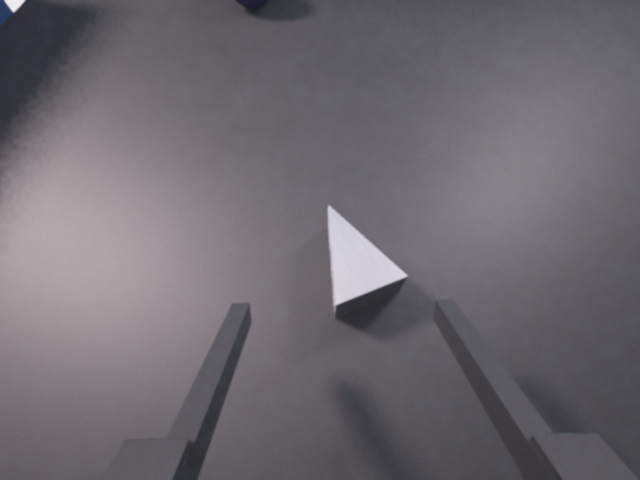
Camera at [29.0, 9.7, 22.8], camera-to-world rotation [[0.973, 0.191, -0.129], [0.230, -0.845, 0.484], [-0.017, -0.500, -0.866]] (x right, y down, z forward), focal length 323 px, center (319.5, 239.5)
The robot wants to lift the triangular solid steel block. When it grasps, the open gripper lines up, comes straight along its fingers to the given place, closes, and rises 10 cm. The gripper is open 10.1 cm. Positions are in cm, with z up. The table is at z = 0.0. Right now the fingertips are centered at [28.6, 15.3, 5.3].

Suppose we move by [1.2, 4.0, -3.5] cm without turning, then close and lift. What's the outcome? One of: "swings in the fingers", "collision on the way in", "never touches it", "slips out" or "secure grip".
secure grip
